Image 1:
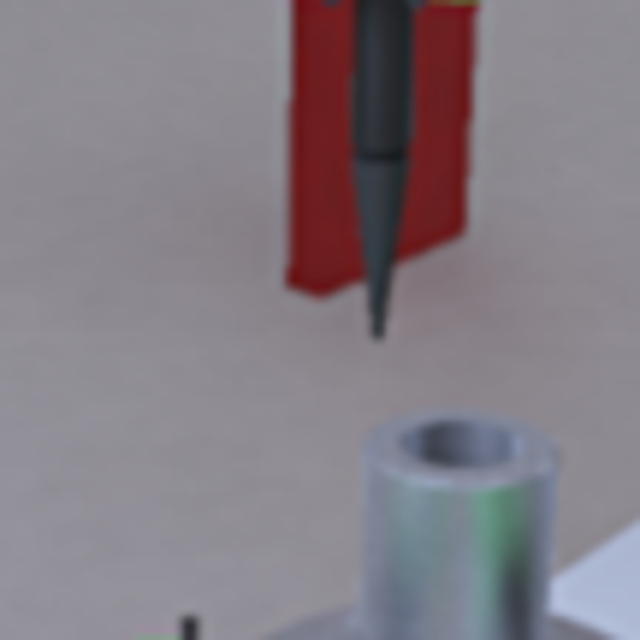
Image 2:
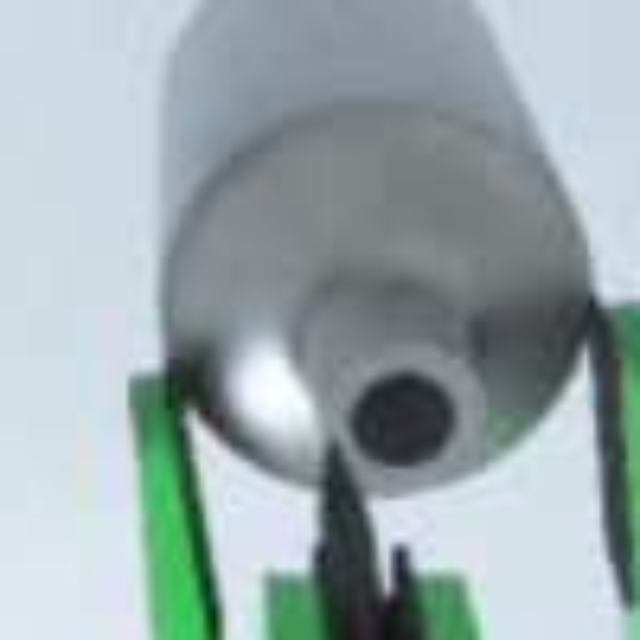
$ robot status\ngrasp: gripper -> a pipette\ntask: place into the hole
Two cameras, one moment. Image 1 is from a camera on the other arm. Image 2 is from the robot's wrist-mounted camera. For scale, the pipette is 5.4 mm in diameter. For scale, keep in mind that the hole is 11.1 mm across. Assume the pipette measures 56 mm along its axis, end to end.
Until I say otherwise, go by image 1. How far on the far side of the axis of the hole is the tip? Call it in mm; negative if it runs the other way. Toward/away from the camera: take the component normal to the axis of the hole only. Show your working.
Image 1: tip at (377, 337), hole at (461, 444)
Image 2: tip at (331, 440), hole at (402, 420)
Let g be the gap along the axis, d the offset away from image 1's camera, and s the offset to the right in image 1
s ≈ -7.8 mm
In image 1 it looks 9.2 mm out along the axis: 0.92 g + 0.39 d + 0.01 s = 9.2
In image 2 it looks 0.5 mm out along the axis: 0.45 g - 0.88 d + 0.13 s = 0.5
Solving: g = 8.9 mm, d = 2.8 mm
Final answer: 2.8
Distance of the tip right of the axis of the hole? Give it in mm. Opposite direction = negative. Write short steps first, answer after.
Tip at (377, 337), hole at (461, 444)
Gap along the axis ≈ 8.9 mm
Pushed straight in, it lands at (375, 429)
Its miss has a component of 85.9 px left
Scale that way ≈ 11.04 px/mm
Offset = 85.9 / 11.04 = 7.8 mm
Final answer: -7.8
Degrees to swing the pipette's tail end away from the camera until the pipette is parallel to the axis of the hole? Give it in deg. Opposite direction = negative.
0
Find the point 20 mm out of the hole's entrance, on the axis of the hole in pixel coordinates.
(469, 231)
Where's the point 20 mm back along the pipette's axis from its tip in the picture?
(382, 121)
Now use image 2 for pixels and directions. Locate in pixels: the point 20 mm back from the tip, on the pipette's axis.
(346, 539)
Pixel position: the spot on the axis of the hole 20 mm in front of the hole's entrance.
(422, 513)
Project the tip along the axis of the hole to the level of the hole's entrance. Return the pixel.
(325, 401)
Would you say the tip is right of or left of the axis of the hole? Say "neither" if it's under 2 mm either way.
left
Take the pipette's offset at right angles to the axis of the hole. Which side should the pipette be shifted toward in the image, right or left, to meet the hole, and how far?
Right, 7.4 mm
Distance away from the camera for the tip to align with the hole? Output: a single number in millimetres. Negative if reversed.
3.7
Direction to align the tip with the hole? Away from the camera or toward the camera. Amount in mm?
3.7 mm away
